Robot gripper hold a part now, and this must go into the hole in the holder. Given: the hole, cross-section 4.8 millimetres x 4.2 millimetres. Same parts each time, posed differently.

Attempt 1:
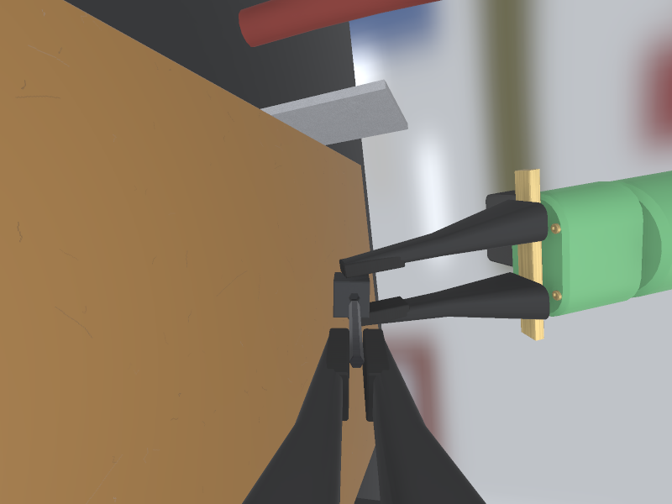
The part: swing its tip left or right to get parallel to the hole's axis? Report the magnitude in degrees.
0 deg
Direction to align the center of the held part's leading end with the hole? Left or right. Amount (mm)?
0 mm
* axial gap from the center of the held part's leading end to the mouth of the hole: 9 mm

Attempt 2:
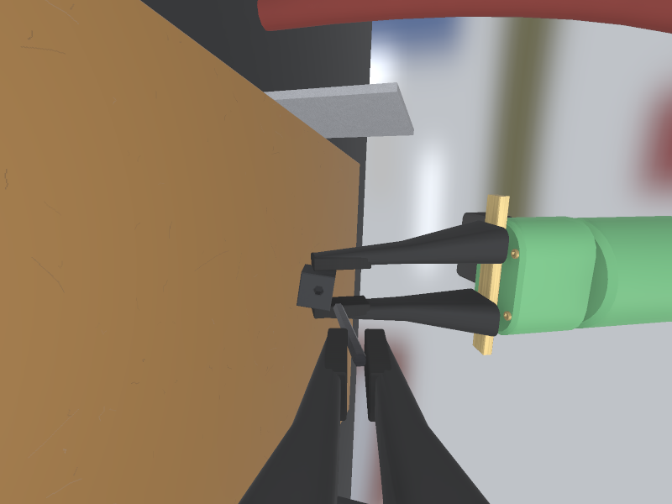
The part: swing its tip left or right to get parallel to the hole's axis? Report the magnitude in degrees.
9 deg right
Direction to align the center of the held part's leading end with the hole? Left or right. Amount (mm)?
10 mm left
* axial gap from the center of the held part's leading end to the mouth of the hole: 19 mm

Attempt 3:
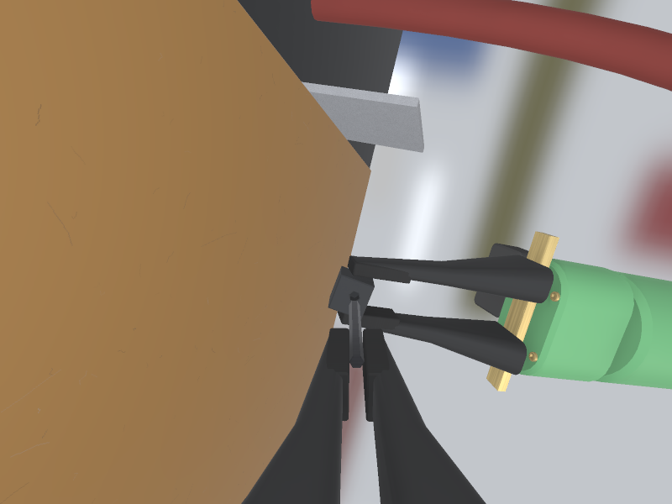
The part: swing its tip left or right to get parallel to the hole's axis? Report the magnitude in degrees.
0 deg
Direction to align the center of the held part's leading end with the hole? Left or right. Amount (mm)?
0 mm
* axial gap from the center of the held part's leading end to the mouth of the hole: 11 mm

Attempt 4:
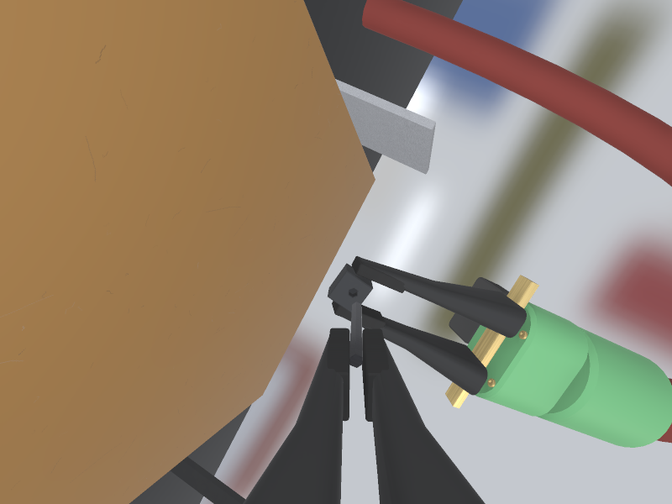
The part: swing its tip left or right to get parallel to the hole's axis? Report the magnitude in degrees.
1 deg left
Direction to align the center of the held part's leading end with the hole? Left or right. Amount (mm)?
1 mm left
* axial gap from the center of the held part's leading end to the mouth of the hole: 29 mm

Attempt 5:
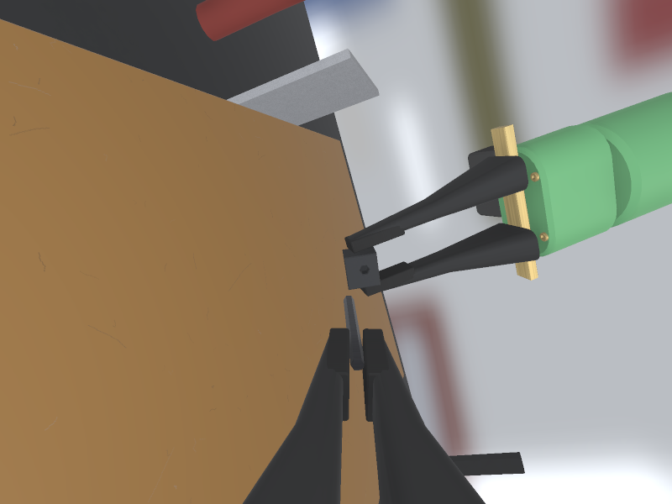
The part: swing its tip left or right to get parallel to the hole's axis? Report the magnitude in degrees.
0 deg
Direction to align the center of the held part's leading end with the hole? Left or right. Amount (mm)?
10 mm right
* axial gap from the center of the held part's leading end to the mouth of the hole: 29 mm
